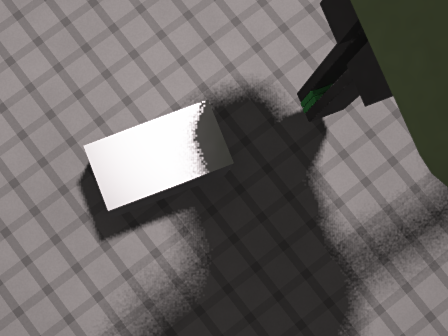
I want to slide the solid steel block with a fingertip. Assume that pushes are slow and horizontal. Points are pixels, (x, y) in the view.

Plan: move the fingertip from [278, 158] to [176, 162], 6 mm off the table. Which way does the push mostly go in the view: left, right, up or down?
left

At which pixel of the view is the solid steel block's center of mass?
[158, 161]

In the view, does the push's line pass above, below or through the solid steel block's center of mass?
Through it

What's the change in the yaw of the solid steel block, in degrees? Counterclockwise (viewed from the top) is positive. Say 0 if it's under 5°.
0
